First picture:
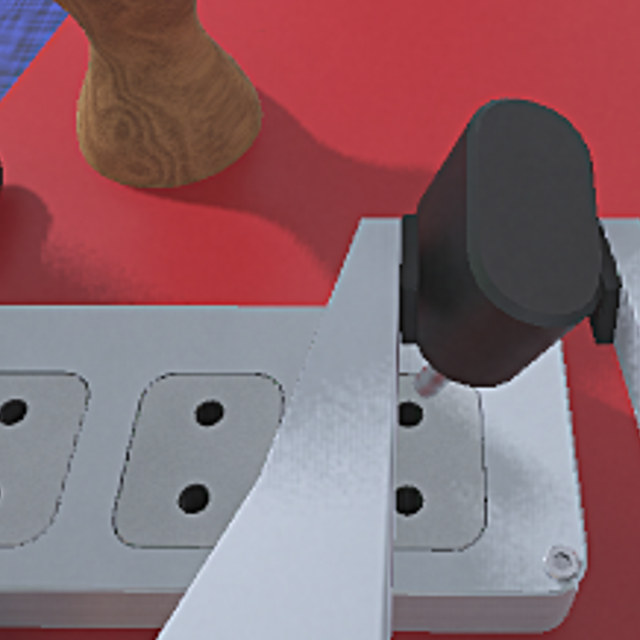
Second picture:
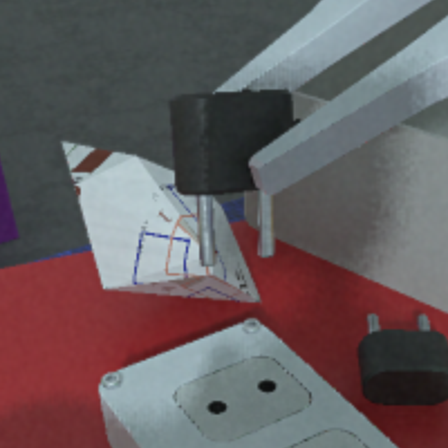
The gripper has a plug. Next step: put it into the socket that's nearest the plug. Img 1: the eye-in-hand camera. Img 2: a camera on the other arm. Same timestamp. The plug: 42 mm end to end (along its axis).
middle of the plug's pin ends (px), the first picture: [426, 331]
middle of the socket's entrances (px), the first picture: [407, 455]
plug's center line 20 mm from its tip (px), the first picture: [472, 276]
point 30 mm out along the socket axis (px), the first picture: [406, 379]
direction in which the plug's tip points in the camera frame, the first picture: [-0.31, 0.48, 0.82]
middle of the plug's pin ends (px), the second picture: [238, 260]
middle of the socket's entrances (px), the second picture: [242, 396]
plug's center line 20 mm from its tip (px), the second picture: [235, 183]
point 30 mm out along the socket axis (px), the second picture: [242, 318]
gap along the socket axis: 46.8 mm
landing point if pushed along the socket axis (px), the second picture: [239, 389]
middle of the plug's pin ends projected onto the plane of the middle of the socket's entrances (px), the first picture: [425, 460]
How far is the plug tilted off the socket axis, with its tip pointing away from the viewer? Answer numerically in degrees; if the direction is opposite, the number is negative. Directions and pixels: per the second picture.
-21
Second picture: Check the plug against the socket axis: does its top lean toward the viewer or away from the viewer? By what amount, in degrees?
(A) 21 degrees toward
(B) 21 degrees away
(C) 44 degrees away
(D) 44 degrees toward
B
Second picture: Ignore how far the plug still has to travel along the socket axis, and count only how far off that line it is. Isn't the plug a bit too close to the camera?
No
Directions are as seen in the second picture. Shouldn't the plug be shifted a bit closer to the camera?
Yes
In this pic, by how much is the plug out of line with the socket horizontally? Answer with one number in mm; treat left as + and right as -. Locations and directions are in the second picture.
+1.1 mm
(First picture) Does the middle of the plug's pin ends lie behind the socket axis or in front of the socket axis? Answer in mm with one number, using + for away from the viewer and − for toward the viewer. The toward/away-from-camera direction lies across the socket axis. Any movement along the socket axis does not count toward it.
-1.0
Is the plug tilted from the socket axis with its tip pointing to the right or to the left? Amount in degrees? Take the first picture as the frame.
19 degrees left
